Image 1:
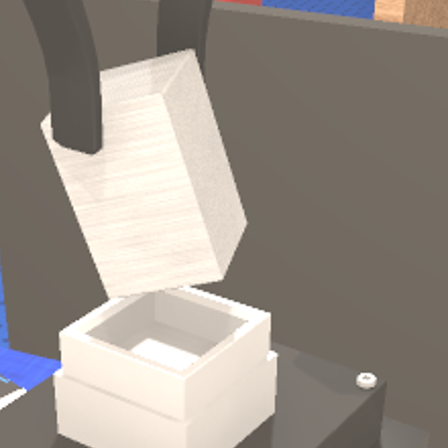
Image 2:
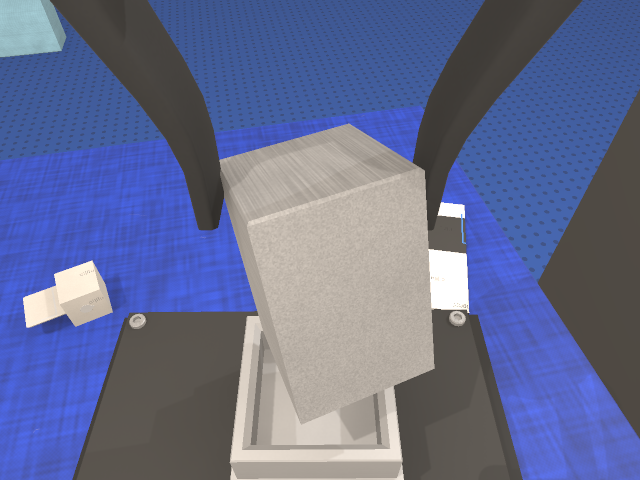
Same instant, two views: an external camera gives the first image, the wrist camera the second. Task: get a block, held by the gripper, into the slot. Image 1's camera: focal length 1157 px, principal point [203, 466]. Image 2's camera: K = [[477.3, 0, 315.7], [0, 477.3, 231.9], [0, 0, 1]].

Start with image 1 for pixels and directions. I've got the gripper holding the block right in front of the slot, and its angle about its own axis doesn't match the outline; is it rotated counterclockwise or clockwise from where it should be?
It's rotated 21° counterclockwise from where it should be.

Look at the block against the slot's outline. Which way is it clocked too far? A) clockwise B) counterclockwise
B

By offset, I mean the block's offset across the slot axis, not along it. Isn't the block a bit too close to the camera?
No

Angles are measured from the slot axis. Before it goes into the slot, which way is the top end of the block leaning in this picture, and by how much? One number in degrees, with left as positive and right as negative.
18°

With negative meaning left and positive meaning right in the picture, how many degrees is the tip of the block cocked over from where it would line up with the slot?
18°

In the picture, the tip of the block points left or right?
right

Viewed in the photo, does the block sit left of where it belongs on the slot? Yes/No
No

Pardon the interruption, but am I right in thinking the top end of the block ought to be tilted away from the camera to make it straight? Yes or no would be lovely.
No

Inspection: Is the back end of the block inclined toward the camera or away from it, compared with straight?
The back end is inclined 2° away from the camera.

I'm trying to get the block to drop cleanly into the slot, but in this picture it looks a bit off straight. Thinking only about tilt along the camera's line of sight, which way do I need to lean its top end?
Toward the camera

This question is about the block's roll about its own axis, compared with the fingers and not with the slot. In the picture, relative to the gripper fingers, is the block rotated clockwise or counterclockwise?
It's rotated counterclockwise.

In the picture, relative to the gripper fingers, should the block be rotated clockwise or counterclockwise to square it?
It should be rotated clockwise.
